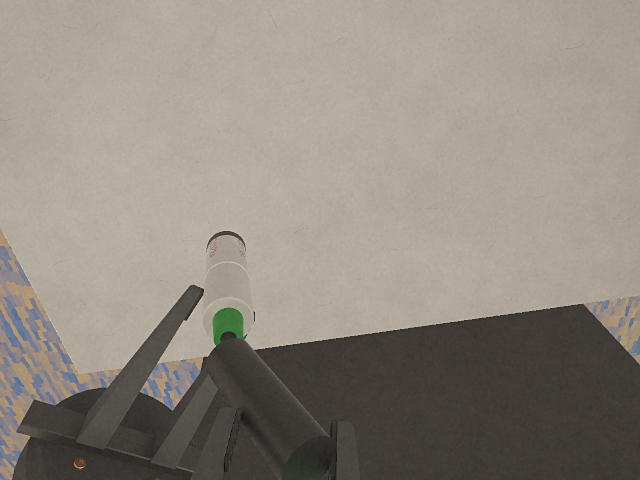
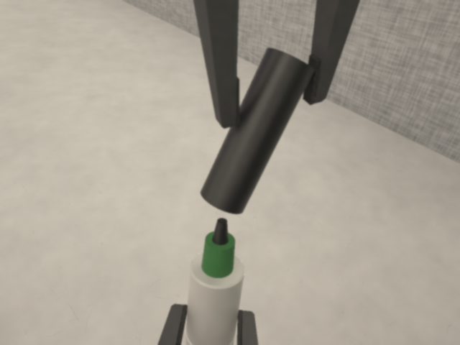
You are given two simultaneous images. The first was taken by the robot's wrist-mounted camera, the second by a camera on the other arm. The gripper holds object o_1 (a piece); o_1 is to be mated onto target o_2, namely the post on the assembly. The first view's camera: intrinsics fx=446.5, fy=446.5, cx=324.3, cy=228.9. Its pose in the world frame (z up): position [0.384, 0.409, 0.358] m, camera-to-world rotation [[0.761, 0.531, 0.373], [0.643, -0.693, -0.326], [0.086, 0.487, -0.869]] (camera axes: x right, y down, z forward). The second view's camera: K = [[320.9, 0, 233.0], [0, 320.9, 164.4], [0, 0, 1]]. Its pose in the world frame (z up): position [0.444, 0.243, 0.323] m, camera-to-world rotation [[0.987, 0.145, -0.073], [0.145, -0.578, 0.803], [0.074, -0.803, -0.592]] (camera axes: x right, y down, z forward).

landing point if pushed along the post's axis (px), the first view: [228, 347]
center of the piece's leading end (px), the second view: [221, 201]
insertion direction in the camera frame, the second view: [-0.10, 0.90, 0.42]
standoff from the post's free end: 6.1 mm
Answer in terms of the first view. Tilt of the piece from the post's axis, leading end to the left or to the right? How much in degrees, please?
22.3° left
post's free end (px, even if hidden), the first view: [228, 351]
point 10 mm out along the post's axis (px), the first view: [229, 370]
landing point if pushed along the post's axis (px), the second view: [220, 218]
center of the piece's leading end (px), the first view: [228, 358]
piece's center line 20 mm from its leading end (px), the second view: [249, 144]
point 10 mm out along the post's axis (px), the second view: [225, 193]
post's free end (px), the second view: [222, 220]
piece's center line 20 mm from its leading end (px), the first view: [257, 396]
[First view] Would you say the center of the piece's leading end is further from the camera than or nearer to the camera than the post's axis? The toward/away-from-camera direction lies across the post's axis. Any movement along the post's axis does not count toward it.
nearer
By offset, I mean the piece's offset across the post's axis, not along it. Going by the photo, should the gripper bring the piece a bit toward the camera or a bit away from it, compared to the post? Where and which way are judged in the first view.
A bit away from the camera, 1.5 mm.
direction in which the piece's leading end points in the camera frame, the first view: [-0.57, -0.30, 0.77]
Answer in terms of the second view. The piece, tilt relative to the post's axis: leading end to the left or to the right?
left
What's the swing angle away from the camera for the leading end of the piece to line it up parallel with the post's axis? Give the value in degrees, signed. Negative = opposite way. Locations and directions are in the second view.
+11.9
